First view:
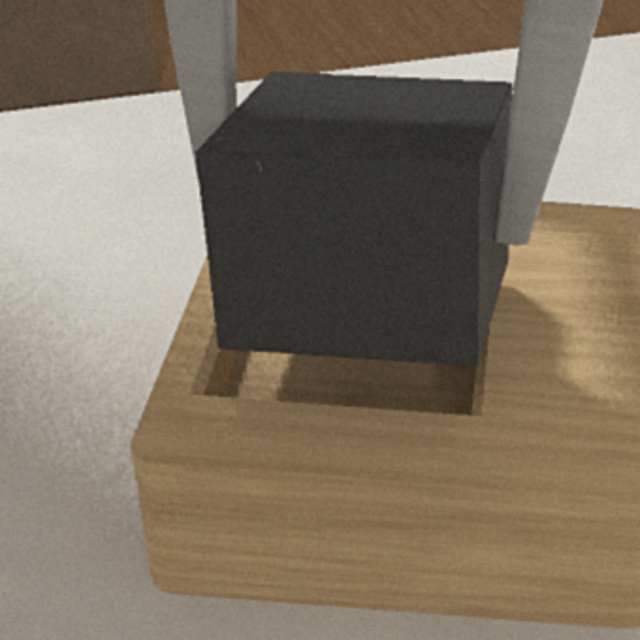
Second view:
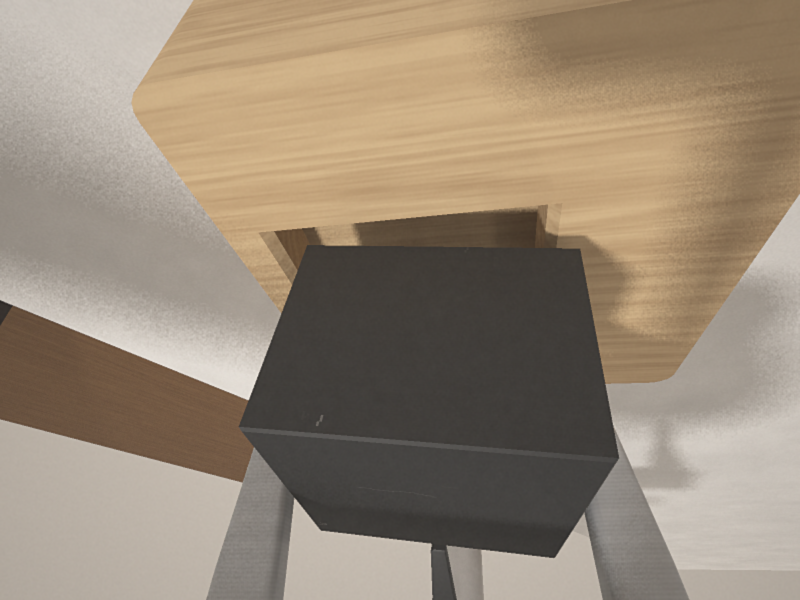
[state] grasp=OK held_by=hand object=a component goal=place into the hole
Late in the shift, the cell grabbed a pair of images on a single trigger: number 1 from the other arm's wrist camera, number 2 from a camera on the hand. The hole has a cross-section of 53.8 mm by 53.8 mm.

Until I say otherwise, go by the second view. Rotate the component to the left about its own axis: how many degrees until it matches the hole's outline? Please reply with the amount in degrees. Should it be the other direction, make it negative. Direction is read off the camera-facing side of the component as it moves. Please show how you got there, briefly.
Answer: Across its leading end, its midline runs from (334, 323) to (557, 332)
Matched to the hole, that would run from (336, 328) to (558, 327)
So it's rolled about 5° to the right
=> 5

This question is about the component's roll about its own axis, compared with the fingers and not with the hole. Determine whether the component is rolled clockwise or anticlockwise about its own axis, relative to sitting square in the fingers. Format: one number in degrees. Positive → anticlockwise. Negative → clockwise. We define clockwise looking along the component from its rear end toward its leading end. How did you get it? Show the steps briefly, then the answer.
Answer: Across its leading end, its midline runs from (334, 323) to (557, 332)
Square in the fingers, that would run from (333, 321) to (556, 334)
So it's rolled about 1° anticlockwise
=> 1

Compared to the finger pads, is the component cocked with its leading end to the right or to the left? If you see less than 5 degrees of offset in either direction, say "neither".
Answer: right

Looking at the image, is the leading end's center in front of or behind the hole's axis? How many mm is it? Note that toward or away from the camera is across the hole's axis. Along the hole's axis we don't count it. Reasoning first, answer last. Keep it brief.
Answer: The second view: leading end at (441, 327), hole at (423, 303)
The first view: leading end at (372, 303), hole at (353, 325)
Let g be the gap along the axis, d the offset away from the second view's camera, and s the offset to the right in the second view
s ≈ 4.4 mm
In the second view it looks 5.5 mm out along the axis: 0.84 g + 0.55 d - 0.01 s = 5.5
In the first view it looks 4.4 mm out along the axis: 0.84 g - 0.52 d - 0.15 s = 4.4
Solving: g = 6.3 mm, d = 0.5 mm
=> behind, 0.5 mm

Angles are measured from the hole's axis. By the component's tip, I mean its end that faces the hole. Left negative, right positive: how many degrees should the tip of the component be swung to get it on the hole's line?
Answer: -4°

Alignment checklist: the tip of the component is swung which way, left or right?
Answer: right

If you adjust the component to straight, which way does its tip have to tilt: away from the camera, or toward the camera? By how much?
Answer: Toward the camera, 7 degrees

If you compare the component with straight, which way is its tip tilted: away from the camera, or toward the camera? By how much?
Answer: Away from the camera, 7 degrees
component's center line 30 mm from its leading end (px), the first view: (366, 161)
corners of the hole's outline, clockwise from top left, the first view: (251, 251), (486, 269), (471, 409), (201, 389)
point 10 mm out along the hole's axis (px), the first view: (353, 284)
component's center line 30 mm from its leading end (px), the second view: (430, 454)
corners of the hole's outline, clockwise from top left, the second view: (271, 238), (549, 212), (534, 351), (346, 358)
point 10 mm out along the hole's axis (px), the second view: (421, 340)
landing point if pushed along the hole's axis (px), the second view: (441, 304)
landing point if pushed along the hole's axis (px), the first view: (372, 329)
